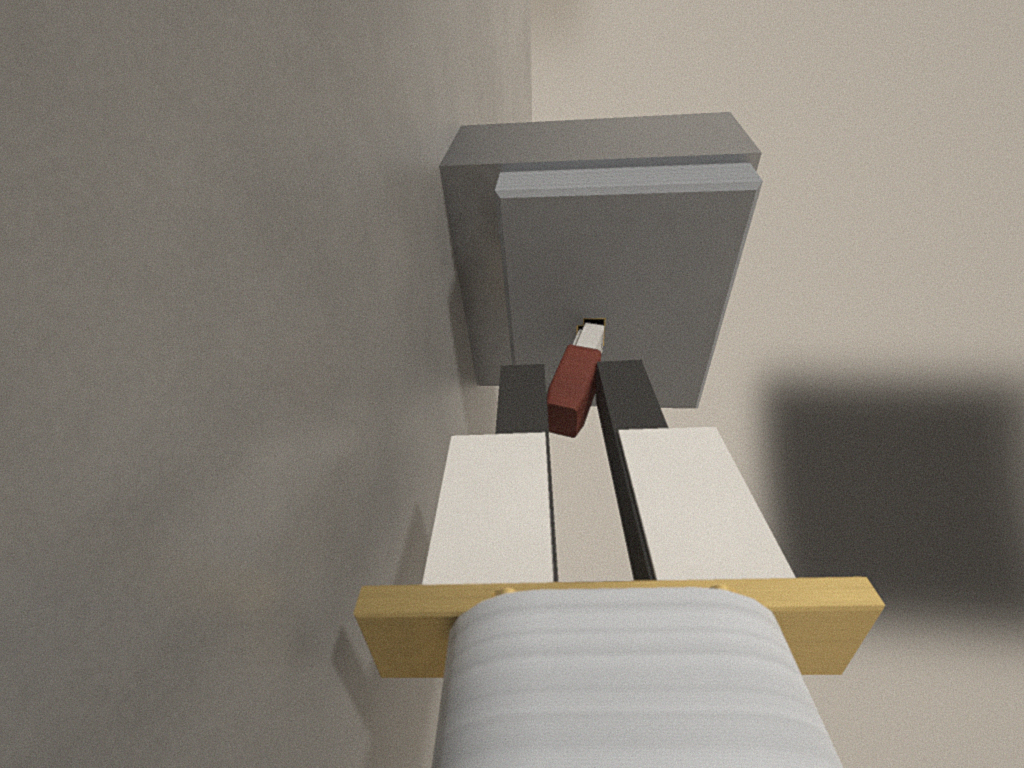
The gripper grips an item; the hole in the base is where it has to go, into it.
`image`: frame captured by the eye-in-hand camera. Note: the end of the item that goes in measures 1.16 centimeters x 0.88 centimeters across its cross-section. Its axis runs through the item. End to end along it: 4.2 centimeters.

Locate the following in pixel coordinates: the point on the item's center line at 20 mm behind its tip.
(579, 373)
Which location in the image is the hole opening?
(593, 332)
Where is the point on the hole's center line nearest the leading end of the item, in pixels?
(594, 341)
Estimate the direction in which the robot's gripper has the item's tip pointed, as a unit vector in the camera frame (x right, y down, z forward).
[0.35, -0.67, 0.66]
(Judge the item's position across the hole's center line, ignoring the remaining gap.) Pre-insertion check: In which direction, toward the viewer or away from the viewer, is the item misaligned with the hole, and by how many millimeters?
Toward the viewer, 2.1 mm
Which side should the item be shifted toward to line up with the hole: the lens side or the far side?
the far side
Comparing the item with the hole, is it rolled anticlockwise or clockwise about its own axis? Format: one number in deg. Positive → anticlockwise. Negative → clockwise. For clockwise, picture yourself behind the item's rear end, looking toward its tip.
0
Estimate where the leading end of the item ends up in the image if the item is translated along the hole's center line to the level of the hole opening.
(594, 327)
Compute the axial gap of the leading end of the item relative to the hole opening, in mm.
5.4 mm
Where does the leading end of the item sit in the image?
(594, 337)
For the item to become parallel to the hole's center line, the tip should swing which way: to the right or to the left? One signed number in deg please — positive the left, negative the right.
15
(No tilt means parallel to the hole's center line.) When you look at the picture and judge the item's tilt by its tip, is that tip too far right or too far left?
The tip is too far right.
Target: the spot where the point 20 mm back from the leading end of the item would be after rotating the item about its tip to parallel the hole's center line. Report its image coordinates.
(595, 375)
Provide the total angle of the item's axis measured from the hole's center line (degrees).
15°
